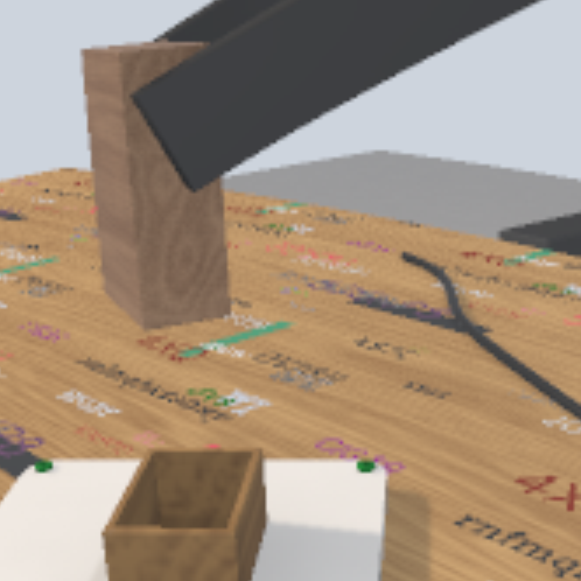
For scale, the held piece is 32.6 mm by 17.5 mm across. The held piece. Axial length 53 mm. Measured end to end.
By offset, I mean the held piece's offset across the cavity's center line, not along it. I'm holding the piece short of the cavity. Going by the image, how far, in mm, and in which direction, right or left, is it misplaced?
1.3 mm, left
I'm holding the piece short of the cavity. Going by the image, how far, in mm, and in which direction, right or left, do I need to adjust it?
1.3 mm, right
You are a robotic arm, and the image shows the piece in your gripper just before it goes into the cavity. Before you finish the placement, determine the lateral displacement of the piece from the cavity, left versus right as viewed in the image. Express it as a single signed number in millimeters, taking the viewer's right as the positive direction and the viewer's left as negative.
-1.3 mm
